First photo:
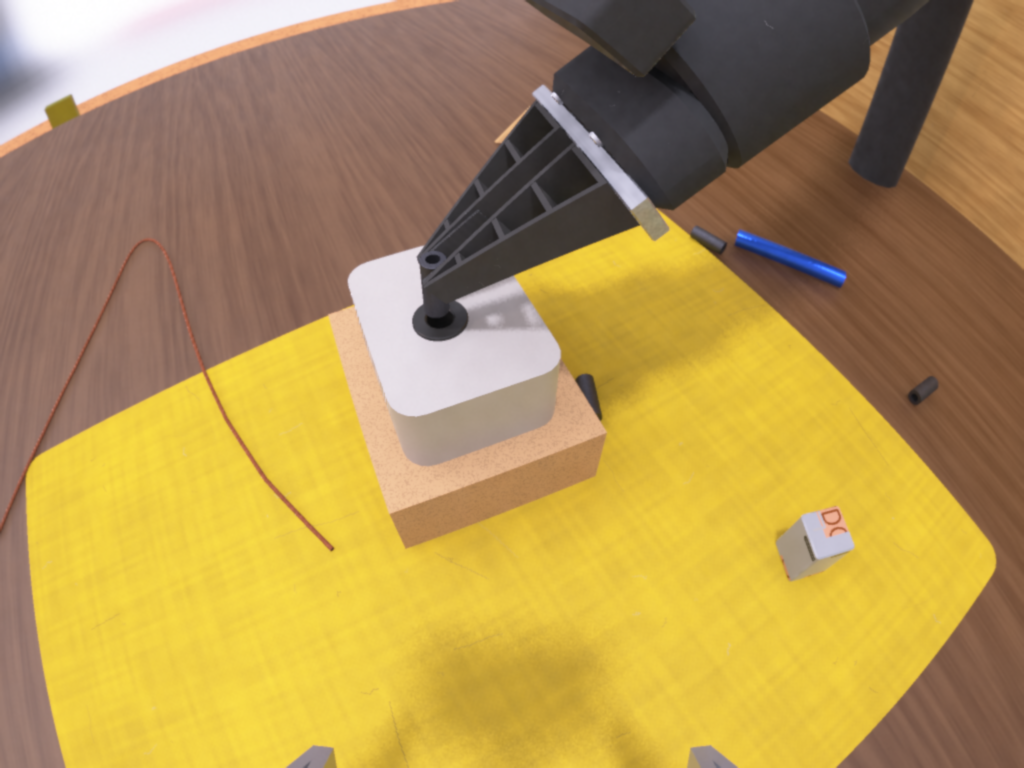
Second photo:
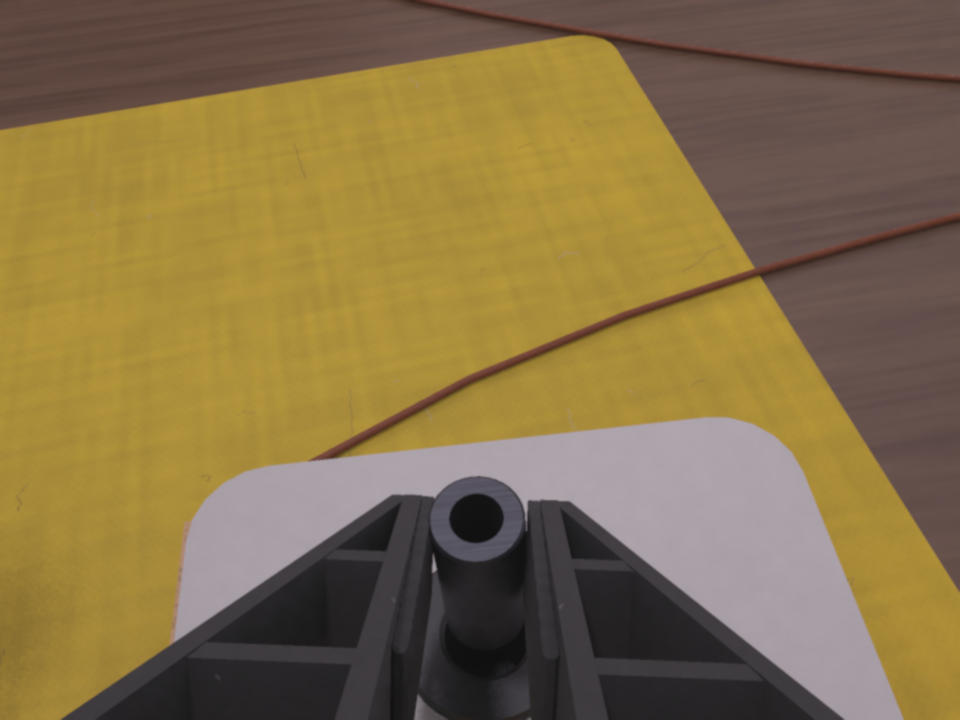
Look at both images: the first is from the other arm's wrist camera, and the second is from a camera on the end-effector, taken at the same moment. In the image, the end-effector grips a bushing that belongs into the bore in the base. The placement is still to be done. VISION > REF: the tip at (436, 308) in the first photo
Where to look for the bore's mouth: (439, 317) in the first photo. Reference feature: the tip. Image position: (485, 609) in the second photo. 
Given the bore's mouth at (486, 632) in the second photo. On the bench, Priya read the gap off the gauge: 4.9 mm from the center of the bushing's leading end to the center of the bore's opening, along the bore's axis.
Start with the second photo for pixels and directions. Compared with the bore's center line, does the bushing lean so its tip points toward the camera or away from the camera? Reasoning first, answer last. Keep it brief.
Tip at (485, 609)
20 mm back along its center line: (478, 534)
If it were straight, that would be at (479, 527)
The difference has a component of 7.1 px toward the camera
At about 9.04 px/mm, that's 7.1 / 9.04 = 0.8 mm
Its top leans asin(0.8 / 20) = 2° that way, so its tip points away from the camera
Final answer: Away
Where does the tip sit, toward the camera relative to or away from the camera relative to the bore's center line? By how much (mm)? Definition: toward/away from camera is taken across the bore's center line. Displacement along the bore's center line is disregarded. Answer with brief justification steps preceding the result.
The second photo: tip at (485, 609), bore at (486, 632)
The first photo: tip at (436, 308), bore at (439, 317)
Let g be the gap along the axis, d the offset away from the second photo's camera, and s the offset to the right in the second photo
s ≈ 0.1 mm
In the second photo it looks 2.5 mm out along the axis: 0.37 g + 0.93 d = 2.5
In the first photo it looks 3.4 mm out along the axis: 0.7 g - 0.13 d + 0.7 s = 3.4
Solving: g = 4.9 mm, d = 0.7 mm
Final answer: Away, 0.7 mm
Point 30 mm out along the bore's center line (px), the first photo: (431, 255)
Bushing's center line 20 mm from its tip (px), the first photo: (433, 267)
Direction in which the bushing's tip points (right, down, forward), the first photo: [-0.04, 0.61, 0.79]
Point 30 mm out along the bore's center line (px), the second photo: (477, 508)
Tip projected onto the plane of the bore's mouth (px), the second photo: (487, 626)
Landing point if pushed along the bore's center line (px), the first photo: (437, 317)
